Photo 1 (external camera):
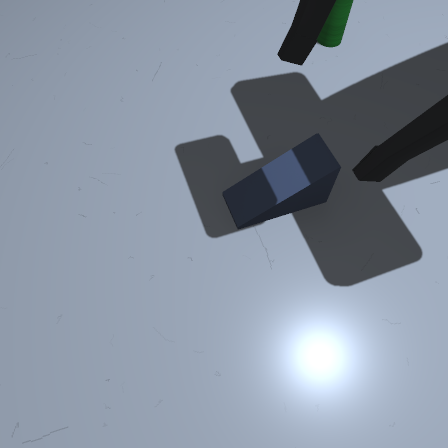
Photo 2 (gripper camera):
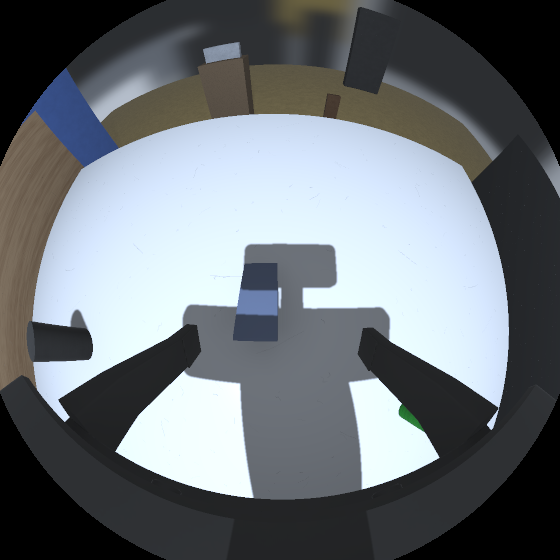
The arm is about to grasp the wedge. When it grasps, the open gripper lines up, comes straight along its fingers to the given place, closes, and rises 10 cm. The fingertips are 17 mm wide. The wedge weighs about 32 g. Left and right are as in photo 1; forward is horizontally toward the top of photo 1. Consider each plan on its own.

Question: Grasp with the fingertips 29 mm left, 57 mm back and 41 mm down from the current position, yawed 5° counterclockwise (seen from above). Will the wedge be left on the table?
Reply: Yes

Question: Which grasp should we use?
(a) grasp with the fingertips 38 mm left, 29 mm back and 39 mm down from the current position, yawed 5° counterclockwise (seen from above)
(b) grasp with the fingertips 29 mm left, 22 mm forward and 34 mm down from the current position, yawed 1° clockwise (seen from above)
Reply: (a)

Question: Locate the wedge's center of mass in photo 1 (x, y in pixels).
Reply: (289, 183)
